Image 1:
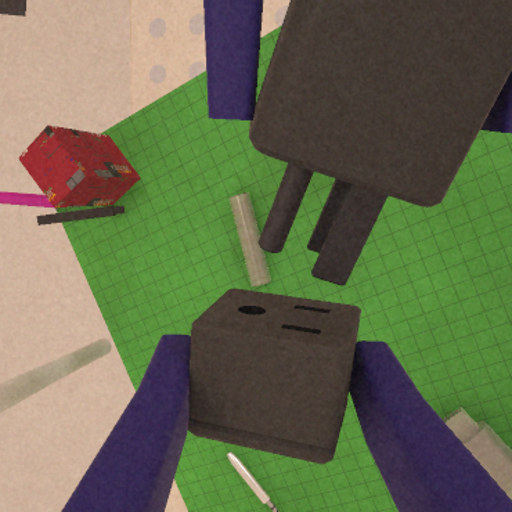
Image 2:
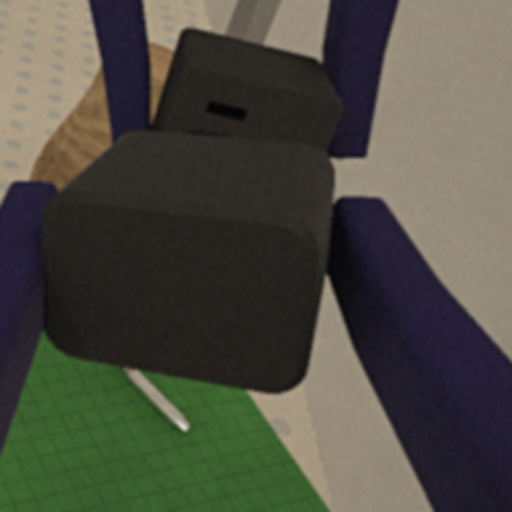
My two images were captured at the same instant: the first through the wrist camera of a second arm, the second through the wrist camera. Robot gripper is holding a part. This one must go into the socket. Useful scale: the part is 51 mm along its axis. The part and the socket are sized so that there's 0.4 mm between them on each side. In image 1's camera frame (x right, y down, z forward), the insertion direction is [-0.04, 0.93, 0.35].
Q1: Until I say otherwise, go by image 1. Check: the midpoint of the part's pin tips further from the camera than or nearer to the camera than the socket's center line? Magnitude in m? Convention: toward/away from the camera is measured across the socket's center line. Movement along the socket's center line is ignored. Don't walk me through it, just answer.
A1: 0.000 m

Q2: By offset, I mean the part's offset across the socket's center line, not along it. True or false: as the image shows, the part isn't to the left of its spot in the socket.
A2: True

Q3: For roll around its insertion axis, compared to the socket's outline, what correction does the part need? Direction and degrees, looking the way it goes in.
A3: Clockwise 15°

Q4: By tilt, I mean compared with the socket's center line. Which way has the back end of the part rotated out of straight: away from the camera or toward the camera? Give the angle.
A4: Toward the camera, 8°

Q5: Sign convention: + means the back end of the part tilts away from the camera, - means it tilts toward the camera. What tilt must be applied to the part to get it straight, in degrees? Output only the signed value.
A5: +8

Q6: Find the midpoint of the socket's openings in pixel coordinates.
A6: (280, 314)

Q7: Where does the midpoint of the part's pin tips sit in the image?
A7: (298, 258)

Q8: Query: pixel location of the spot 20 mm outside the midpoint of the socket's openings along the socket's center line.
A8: (291, 212)

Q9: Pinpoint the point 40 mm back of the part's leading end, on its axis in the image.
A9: (394, 32)

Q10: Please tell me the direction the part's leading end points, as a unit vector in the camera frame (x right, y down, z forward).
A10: [-0.28, 0.82, 0.50]

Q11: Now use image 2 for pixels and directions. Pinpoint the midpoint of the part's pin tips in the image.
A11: (237, 174)

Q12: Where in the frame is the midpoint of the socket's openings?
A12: (243, 148)

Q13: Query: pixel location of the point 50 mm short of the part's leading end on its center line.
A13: (170, 291)

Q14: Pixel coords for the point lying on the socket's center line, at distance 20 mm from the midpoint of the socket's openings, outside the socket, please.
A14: (255, 200)

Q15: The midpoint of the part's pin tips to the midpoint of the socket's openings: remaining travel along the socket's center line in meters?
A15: 0.012 m

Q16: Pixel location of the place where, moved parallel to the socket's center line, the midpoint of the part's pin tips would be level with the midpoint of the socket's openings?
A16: (231, 145)

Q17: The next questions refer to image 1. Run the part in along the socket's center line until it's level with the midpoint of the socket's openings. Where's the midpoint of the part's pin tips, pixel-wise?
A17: (292, 316)

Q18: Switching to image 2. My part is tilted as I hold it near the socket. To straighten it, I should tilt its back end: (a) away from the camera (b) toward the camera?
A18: a

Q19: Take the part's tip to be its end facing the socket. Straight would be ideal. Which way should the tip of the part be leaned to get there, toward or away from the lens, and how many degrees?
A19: Toward the lens, 13°
